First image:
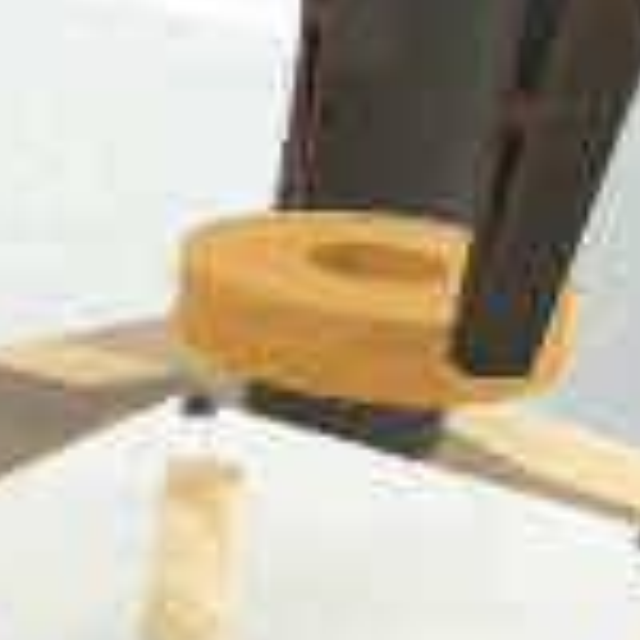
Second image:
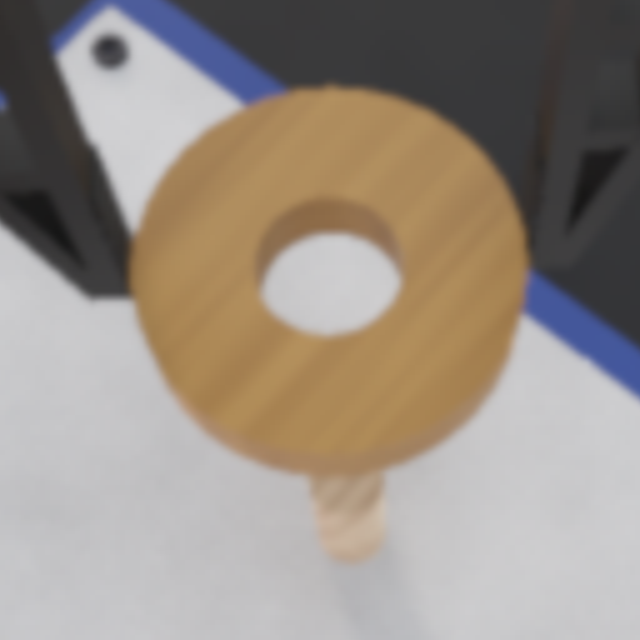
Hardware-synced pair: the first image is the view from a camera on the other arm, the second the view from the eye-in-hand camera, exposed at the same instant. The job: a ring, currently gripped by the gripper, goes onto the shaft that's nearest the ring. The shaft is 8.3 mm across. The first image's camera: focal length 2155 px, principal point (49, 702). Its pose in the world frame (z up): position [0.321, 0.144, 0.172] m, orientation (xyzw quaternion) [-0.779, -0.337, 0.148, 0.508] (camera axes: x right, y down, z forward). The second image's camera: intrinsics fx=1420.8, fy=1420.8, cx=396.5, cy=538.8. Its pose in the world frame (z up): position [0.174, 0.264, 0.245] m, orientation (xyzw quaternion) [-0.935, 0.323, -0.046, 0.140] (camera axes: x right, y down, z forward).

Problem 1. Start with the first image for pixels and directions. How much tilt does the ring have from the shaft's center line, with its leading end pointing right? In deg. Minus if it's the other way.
2
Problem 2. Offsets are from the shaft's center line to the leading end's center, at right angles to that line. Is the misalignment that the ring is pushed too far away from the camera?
Yes
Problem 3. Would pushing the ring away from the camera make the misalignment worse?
Yes
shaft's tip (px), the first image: (205, 471)
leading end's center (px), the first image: (366, 341)
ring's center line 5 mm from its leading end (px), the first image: (373, 291)
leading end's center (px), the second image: (332, 298)
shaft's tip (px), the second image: (346, 478)
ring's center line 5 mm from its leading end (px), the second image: (330, 277)
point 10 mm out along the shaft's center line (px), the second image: (342, 445)
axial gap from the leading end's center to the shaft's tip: 13.9 mm
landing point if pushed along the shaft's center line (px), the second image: (338, 355)
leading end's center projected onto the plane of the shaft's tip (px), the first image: (342, 474)
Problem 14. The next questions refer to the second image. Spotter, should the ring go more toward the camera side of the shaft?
Yes
